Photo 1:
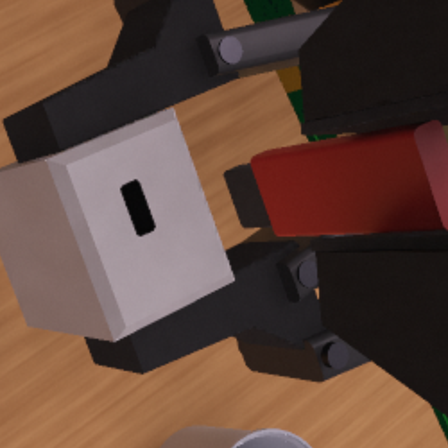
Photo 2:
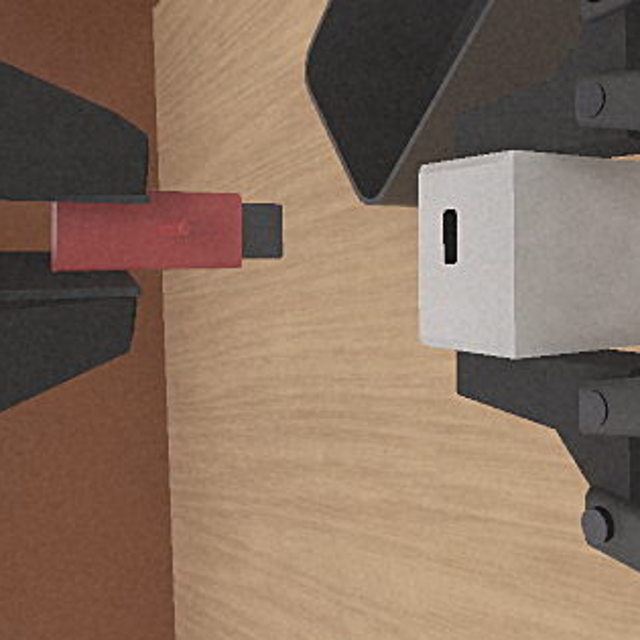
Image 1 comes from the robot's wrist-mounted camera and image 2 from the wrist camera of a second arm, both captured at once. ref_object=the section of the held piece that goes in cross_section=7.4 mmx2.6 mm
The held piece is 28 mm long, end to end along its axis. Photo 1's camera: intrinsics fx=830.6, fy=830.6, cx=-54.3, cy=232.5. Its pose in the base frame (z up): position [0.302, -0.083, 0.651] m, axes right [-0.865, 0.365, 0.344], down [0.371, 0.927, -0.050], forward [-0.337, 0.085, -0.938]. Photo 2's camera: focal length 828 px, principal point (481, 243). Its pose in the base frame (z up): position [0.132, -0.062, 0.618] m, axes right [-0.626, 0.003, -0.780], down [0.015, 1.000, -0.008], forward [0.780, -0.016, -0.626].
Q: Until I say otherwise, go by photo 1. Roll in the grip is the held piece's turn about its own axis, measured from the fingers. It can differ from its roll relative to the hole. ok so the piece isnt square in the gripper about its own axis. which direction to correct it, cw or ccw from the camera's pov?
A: cw
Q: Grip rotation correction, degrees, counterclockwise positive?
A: -18°
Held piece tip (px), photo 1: (240, 196)
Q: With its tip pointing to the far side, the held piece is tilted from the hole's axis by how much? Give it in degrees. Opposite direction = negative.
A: 0
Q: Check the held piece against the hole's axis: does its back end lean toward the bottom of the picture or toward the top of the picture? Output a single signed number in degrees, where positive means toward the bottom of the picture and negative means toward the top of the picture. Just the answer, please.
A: 0
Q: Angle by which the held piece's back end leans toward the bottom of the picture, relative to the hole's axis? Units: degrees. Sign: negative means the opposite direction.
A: 0
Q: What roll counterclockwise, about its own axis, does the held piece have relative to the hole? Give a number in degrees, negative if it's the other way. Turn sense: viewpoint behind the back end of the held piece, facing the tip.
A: 0
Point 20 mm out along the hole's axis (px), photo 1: (221, 198)
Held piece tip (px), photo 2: (279, 231)
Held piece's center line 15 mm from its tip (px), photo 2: (165, 230)
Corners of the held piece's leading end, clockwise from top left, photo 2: (275, 204), (282, 203), (283, 258), (275, 258)
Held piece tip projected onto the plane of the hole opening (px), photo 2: (441, 233)
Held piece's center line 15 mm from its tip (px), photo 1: (335, 186)
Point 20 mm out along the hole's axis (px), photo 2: (331, 235)
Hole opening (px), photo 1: (138, 208)
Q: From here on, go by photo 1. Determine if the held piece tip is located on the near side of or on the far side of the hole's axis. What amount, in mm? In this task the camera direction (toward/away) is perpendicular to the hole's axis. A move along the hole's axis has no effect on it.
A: 2.4 mm to the near side
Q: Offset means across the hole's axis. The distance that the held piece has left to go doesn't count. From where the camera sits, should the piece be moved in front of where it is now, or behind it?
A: behind
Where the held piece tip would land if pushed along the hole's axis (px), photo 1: (124, 210)
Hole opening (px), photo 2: (450, 236)
